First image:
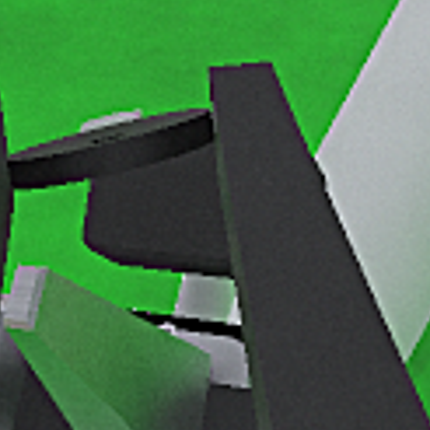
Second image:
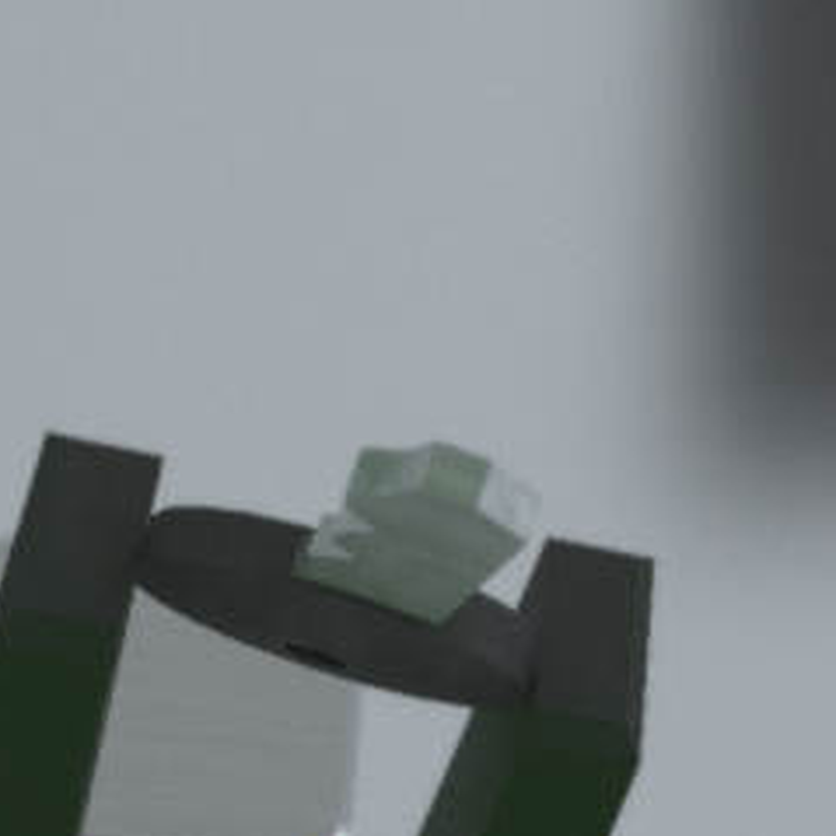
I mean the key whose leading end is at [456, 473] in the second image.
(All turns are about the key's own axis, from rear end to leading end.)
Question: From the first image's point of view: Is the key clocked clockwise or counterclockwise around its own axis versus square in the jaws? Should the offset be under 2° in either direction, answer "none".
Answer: Counterclockwise
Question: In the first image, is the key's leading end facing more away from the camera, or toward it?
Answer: Away
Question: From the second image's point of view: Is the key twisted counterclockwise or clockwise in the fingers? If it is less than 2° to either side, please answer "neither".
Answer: Clockwise
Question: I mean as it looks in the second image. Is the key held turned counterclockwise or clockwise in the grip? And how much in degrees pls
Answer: Clockwise, 8°
